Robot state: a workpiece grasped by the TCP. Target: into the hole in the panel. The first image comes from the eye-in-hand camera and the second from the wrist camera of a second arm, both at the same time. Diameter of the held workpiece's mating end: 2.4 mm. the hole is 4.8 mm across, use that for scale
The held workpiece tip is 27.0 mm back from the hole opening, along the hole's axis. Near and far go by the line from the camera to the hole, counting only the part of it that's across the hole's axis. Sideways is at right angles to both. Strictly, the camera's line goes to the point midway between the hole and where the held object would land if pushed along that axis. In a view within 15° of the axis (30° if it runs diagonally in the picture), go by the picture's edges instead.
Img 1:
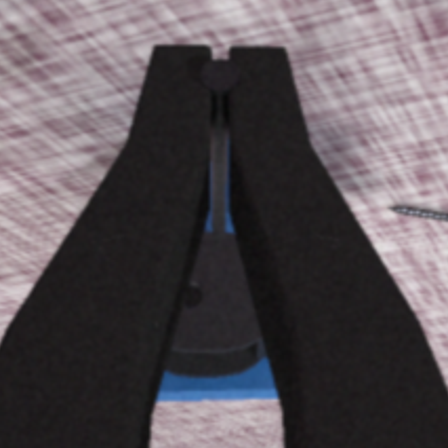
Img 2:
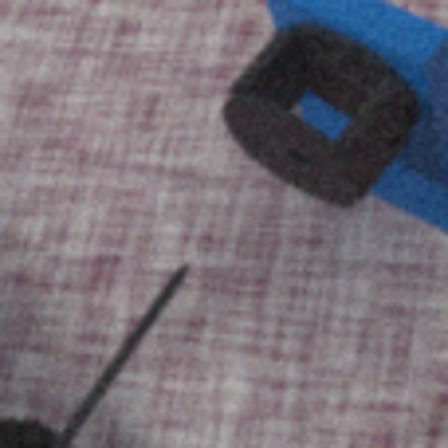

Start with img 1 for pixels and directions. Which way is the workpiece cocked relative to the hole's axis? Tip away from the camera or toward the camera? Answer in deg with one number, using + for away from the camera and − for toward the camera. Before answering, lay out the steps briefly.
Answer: If it were straight, the workpiece would be seen about 23° from end-on
It's seen about 24° from end-on
Its rear end leans 24 - 23 = 1° away from the camera, so its tip points toward the camera
So: -1
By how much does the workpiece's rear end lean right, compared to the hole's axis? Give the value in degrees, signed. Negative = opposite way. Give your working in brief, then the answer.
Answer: Tip at (218, 242)
50 mm back along its center line: (220, 89)
If it were straight, that would be at (223, 99)
The difference has a component of 2.9 px left
At about 7.39 px/mm, that's 2.9 / 7.39 = 0.4 mm
Its rear end leans asin(0.4 / 50) = 0° that way
So: 0
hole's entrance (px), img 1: (189, 294)
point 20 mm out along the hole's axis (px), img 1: (188, 257)
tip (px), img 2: (189, 262)
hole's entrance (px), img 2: (302, 160)
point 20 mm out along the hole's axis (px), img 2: (237, 245)
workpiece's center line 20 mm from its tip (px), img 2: (123, 354)
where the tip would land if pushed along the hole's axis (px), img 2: (278, 147)
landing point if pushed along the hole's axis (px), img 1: (217, 294)
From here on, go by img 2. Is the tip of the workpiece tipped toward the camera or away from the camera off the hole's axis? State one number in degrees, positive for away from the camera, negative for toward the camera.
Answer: -1
